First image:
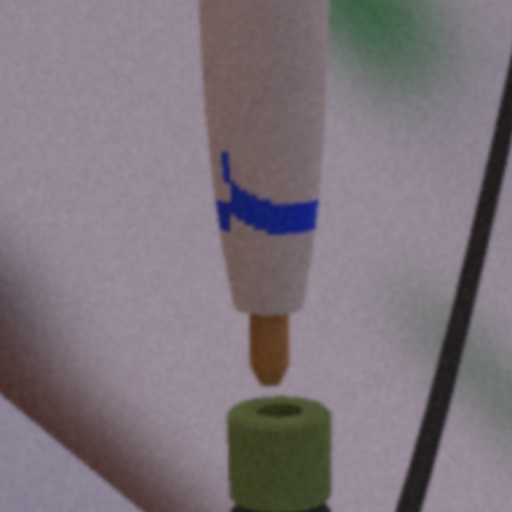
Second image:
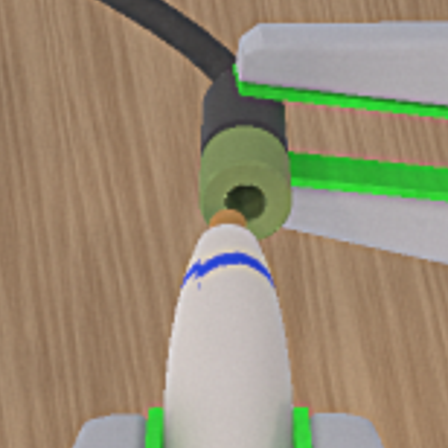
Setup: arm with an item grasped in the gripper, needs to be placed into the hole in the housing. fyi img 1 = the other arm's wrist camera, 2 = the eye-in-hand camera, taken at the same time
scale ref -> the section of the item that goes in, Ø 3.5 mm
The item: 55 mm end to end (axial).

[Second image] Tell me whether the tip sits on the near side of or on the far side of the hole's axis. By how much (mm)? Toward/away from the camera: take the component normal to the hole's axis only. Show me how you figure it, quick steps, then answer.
The second image: tip at [228, 217], hole at [245, 203]
The first image: tip at [270, 383], hole at [279, 409]
Let g be the gap along the axis, d the offset away from the second image's camera, and s the offset to the right in the second image
s ≈ -1.8 mm
In the second image it looks 1.3 mm out along the axis: 0.47 g + 0.88 d + 0.01 s = 1.3
In the first image it looks 2.3 mm out along the axis: 0.95 g - 0.05 d - 0.29 s = 2.3
Solving: g = 1.9 mm, d = 0.5 mm
=> 0.5 mm to the far side
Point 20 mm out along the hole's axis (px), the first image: [276, 173]
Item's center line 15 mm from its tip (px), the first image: [267, 210]
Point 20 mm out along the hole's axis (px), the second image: [248, 312]
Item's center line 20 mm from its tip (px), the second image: [228, 329]
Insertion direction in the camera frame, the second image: [-0.05, -0.55, 0.84]
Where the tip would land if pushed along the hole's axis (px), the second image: [227, 208]
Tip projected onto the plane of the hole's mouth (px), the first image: [270, 404]
